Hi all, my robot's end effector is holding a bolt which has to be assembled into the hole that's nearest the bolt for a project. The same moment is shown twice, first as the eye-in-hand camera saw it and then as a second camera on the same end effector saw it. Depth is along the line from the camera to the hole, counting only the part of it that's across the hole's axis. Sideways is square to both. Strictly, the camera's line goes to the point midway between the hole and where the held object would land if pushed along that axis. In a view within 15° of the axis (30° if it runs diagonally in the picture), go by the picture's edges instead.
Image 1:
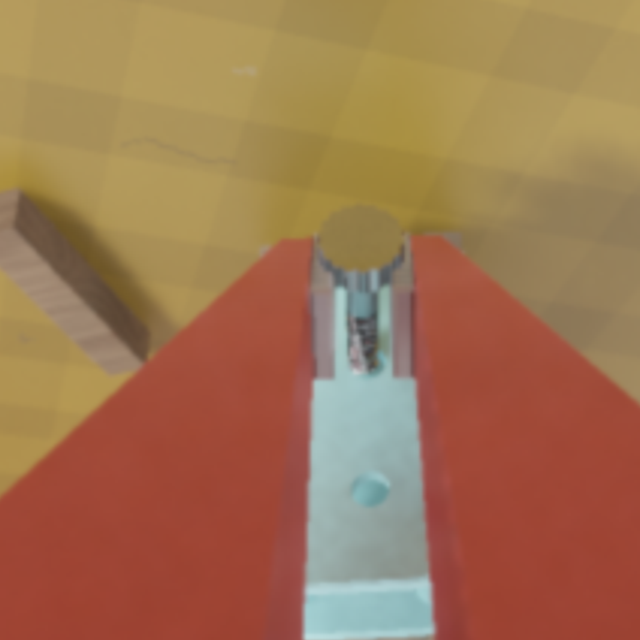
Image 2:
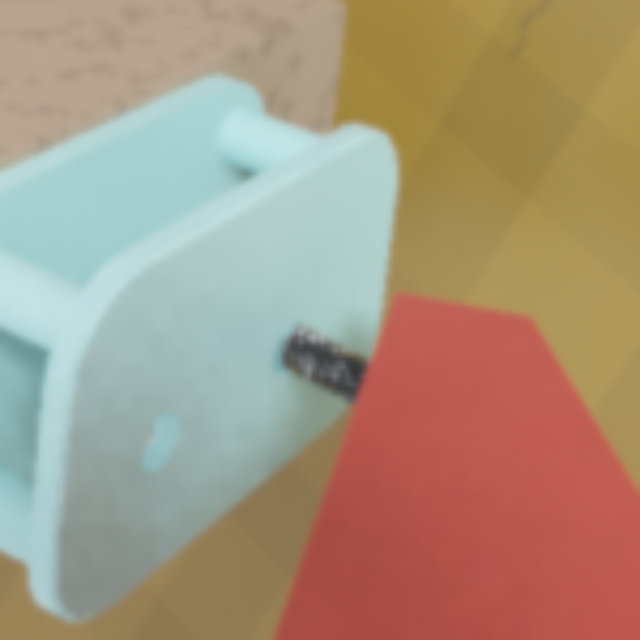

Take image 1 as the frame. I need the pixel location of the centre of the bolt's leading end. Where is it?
(363, 362)

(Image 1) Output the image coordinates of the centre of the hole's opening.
(367, 362)

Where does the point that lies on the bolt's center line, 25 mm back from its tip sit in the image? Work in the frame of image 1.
(360, 240)

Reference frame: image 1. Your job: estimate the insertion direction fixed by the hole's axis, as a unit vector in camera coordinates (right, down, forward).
[0.11, 0.56, 0.82]

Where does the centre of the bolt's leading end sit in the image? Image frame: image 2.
(291, 344)

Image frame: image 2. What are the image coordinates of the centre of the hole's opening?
(288, 348)

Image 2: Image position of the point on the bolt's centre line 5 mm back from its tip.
(340, 370)

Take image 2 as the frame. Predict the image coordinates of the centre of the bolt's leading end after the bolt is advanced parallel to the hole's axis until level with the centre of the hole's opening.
(288, 343)

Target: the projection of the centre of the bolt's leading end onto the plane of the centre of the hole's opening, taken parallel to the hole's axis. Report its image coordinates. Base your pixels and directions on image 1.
(363, 363)

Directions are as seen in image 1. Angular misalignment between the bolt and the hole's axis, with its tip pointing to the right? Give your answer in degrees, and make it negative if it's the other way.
-5.1

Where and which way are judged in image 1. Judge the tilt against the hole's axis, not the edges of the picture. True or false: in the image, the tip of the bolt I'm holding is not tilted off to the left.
False
